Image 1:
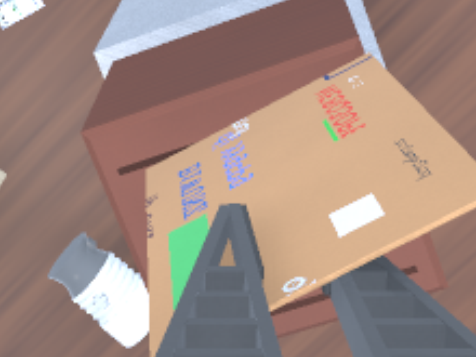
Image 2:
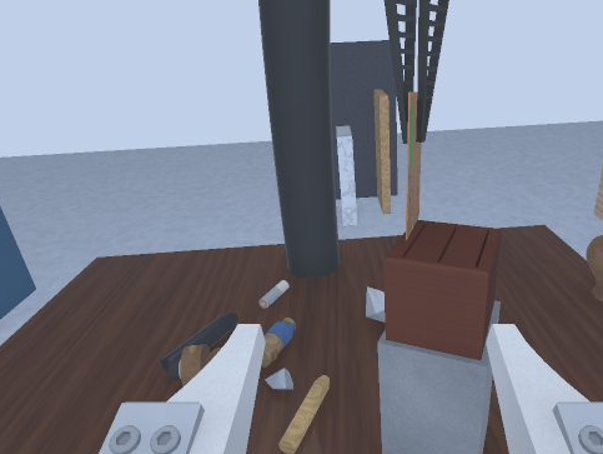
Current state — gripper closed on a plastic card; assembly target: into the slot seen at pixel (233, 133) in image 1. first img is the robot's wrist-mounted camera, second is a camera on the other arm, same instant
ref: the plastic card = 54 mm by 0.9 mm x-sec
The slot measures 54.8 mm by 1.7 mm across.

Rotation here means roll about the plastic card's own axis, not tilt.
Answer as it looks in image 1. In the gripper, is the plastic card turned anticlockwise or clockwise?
anticlockwise
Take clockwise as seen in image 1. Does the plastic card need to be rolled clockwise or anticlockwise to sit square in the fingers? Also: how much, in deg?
clockwise, 29°
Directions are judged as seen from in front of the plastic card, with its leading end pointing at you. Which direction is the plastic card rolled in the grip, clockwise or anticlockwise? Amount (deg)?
clockwise, 29°
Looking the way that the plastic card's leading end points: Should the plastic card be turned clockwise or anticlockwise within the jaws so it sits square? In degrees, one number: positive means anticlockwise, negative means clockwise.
-29
